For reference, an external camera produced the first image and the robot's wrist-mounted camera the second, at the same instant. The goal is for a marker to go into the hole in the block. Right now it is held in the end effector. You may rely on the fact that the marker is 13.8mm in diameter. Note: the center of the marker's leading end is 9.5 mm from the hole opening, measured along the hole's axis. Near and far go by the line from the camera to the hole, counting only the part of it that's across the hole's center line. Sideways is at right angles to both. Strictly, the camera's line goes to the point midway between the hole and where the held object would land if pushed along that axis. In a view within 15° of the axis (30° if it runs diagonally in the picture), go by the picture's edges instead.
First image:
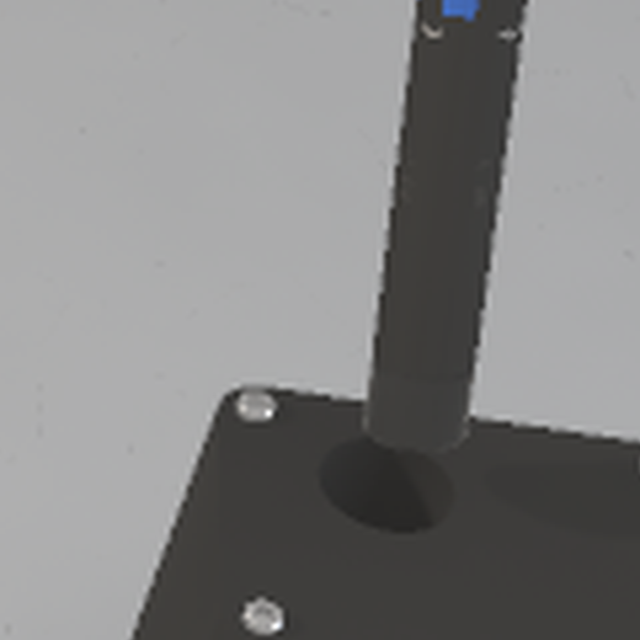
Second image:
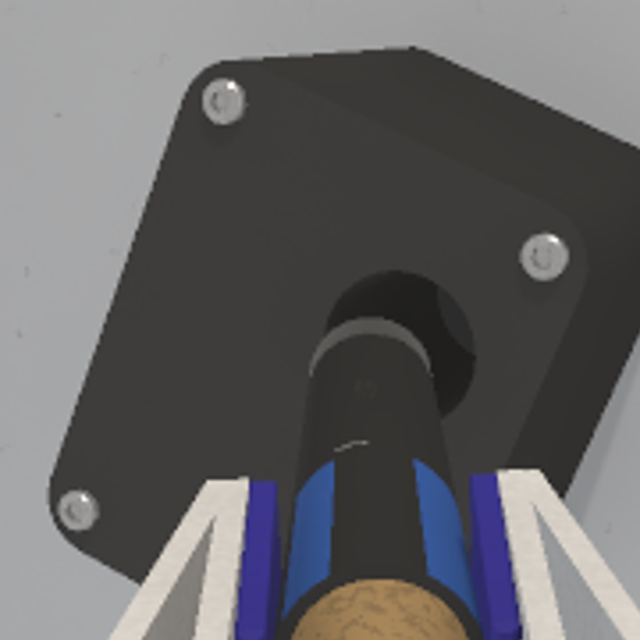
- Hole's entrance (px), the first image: (386, 484)
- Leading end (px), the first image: (413, 435)
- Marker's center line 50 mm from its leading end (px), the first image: (459, 92)
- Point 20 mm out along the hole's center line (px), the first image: (430, 381)
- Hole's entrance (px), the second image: (398, 351)
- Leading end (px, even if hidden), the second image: (370, 375)
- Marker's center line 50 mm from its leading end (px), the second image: (373, 492)
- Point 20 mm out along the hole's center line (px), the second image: (334, 384)
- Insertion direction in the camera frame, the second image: [0.34, -0.20, 0.92]
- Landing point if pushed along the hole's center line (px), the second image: (398, 359)
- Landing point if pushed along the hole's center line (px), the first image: (393, 483)
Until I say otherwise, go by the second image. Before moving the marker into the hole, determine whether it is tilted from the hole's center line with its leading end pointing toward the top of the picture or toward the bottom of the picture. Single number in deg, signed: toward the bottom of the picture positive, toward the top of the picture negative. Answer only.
-10
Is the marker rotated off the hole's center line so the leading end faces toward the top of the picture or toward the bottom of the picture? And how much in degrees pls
Up, 10 deg
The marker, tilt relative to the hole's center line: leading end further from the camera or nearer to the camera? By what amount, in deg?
Further, 19 deg
